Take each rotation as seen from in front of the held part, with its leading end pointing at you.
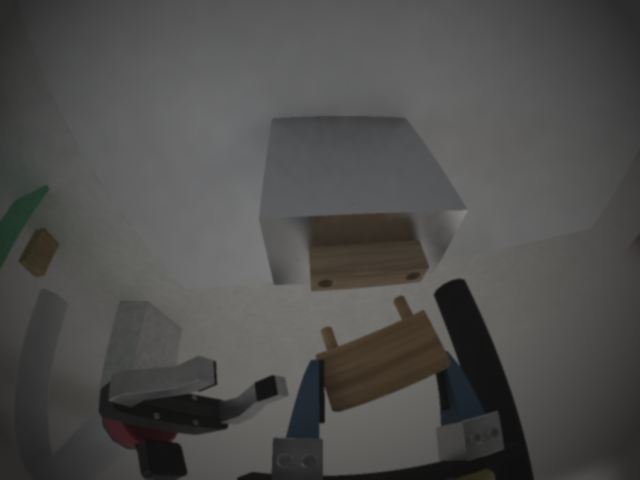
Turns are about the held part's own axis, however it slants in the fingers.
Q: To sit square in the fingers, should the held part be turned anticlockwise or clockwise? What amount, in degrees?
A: anticlockwise, 18°
